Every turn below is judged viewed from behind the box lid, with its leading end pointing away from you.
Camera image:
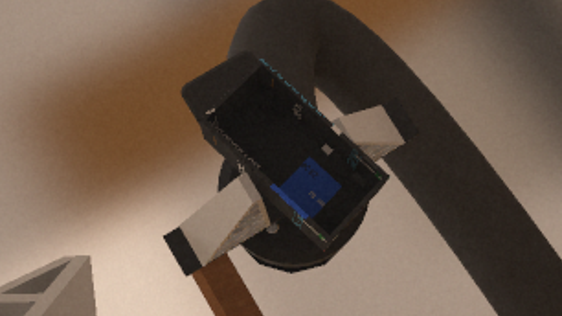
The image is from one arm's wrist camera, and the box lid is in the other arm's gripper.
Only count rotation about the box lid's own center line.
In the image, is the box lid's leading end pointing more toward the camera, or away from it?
Toward
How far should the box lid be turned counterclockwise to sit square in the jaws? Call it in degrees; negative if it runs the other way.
16
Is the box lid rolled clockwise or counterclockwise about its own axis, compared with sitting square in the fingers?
Clockwise
